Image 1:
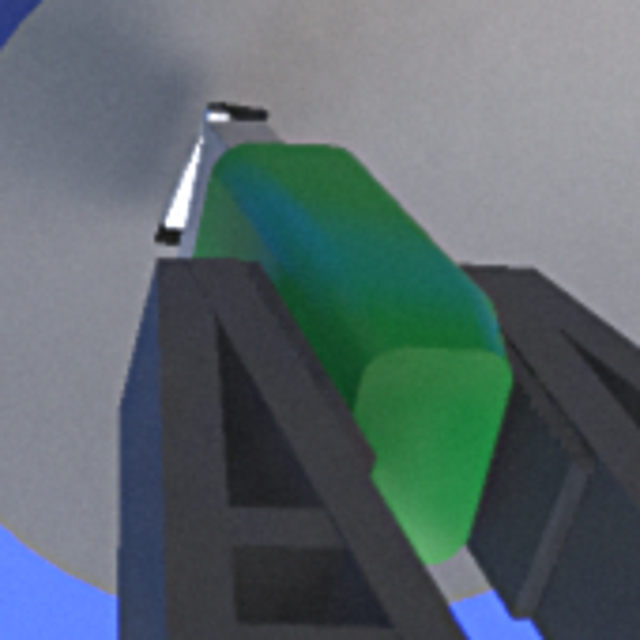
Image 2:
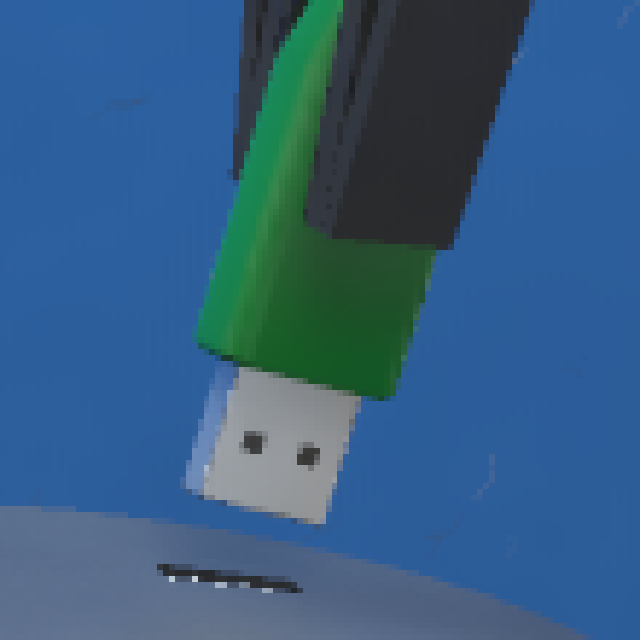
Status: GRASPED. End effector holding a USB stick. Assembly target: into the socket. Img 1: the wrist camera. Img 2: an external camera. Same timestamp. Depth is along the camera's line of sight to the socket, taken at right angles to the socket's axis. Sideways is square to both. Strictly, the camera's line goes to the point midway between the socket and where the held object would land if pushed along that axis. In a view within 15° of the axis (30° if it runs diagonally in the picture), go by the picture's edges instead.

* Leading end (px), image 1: (219, 197)
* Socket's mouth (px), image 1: (210, 177)
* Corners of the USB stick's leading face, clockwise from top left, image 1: (204, 117), (267, 120), (233, 274), (173, 271)
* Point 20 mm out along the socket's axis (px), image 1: (287, 310)
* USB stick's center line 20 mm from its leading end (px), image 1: (297, 301)
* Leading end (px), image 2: (252, 507)
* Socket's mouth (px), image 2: (228, 578)
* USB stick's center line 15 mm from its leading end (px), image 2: (302, 340)
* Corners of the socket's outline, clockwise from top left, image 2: (153, 563), (290, 580), (303, 593), (166, 577)
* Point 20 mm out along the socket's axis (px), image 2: (270, 352)
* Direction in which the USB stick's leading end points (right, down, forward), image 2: [-0.27, 0.94, 0.19]
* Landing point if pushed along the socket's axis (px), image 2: (239, 576)
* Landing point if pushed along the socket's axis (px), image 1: (197, 159)

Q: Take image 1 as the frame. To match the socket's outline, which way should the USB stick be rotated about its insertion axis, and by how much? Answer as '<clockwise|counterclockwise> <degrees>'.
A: clockwise 8

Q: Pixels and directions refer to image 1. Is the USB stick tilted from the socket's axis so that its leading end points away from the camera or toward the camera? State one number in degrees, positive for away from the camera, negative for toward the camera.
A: 7

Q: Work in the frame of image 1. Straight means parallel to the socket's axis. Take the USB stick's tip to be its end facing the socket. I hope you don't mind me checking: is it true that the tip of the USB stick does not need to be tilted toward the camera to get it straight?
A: No

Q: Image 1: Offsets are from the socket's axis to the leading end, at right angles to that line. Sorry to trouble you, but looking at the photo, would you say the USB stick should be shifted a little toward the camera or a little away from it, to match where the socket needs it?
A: away

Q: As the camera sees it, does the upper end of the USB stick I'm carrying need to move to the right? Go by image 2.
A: No

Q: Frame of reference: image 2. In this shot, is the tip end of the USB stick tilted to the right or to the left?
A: It's tilted to the left.

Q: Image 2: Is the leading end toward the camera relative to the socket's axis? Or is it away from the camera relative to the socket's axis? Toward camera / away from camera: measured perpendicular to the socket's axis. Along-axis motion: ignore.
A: Away

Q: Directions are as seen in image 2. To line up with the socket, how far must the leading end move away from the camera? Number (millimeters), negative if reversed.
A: -1.8
